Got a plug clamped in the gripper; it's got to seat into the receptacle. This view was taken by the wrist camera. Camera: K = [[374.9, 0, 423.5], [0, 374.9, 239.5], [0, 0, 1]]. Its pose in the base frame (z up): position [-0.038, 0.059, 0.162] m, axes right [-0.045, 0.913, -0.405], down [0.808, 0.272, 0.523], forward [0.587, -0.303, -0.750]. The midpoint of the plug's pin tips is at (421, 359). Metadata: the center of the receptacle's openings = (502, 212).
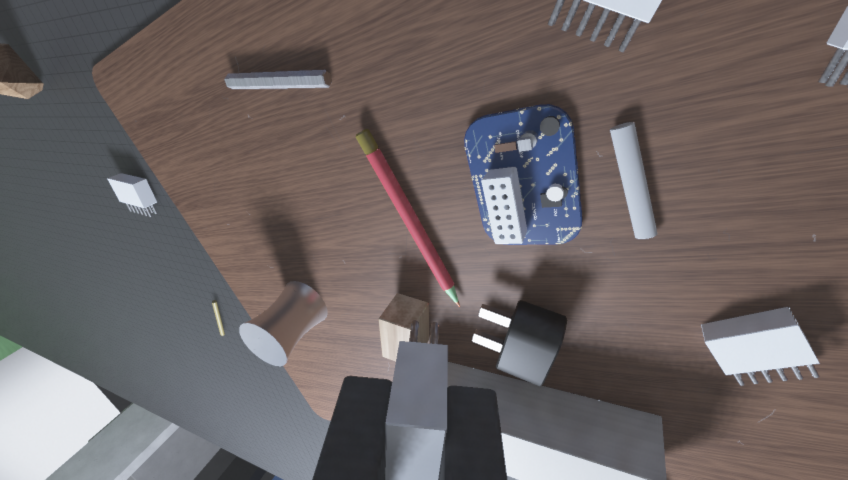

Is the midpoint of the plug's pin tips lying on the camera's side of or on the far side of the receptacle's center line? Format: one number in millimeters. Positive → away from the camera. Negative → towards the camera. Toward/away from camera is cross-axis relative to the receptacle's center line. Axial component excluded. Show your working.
Leading end at (421, 359), receptacle at (502, 212)
Gap along the axis ≈ 88.1 mm
Pushed straight in, it lands at (501, 210)
Its miss has a component of 1.4 px towards the camera
Scale that way ≈ 1.92 px/mm
Offset = 1.4 / 1.92 = 0.7 mm
Answer: -0.7
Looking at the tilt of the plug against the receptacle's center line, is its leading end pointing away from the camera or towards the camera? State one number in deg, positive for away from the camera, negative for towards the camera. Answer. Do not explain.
13
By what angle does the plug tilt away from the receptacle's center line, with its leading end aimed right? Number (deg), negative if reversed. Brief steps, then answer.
Leading end at (421, 359)
30 mm back along its center line: (412, 470)
If it were straight, that would be at (364, 466)
The difference has a component of 43.3 px right
At about 4.89 px/mm, that's 43.3 / 4.89 = 8.9 mm
Its rear end leans asin(8.9 / 30) = 17° that way, so its leading end points left
Answer: -17
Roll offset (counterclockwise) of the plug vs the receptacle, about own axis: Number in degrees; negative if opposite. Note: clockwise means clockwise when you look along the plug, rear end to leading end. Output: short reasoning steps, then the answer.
Across its leading end, its midline runs from (409, 358) to (434, 361)
Matched to the receptacle, that would run from (409, 361) to (434, 357)
So it's rolled about 19° clockwise
Answer: -19
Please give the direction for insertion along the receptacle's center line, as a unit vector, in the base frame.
[0.00, 0.00, -1.00]
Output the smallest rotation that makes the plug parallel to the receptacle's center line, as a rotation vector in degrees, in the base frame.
[20, 8, 0]
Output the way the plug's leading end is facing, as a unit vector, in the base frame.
[0.14, -0.34, -0.93]
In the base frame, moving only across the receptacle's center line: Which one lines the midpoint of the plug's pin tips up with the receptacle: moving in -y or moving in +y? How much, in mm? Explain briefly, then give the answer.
Move right ≈ 0.6 mm, along [0.25, 0.97, 0.00]
Move away from the camera ≈ 0.7 mm, along [0.97, -0.25, 0.00]
y: 0.6 × 0.97 + 0.7 × -0.25 = 0.4 mm
Answer: +y, 0.4 mm
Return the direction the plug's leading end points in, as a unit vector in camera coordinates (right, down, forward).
[0.06, -0.47, 0.88]
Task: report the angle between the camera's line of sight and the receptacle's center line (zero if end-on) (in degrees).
32°
